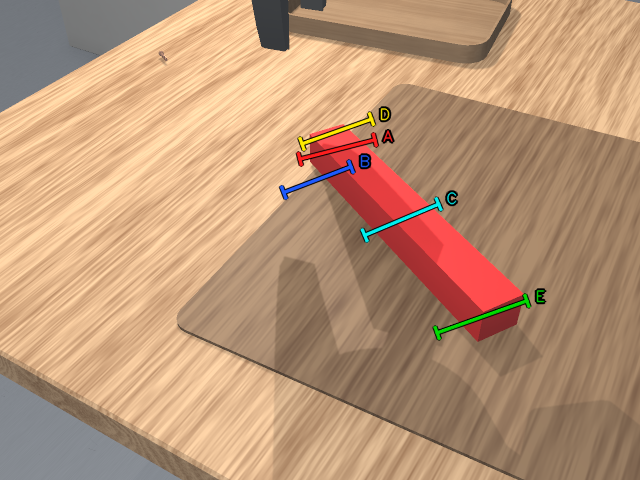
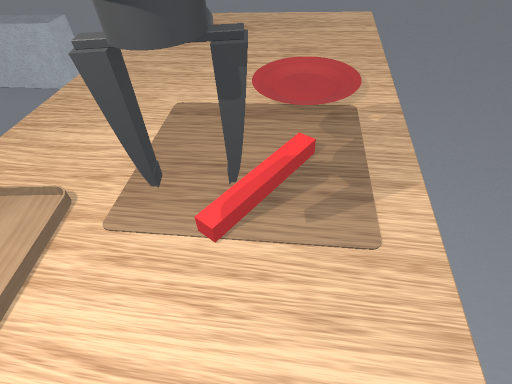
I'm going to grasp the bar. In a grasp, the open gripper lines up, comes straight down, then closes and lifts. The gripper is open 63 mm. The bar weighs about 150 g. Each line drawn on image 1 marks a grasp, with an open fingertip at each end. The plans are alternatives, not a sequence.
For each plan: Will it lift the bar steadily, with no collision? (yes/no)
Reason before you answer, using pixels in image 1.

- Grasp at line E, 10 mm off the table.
Open fingertips: (437, 332) and (526, 300)
Way in: clear.
The fingers overlap it by 16 mm from their tips.
Width at the pads: 29 mm
Once gripped, the pads press on it head-on.
Weight: about 150 g
Center of mass: (401, 218), 101 mm horizontally from the middle of where it's gripped
The pads can hold that.
Answer: yes

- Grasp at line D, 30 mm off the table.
Open fingertips: (302, 143) and (371, 119)
Way in: clear.
Between the pads: nothing. They close 4 mm short of it.
Answer: no
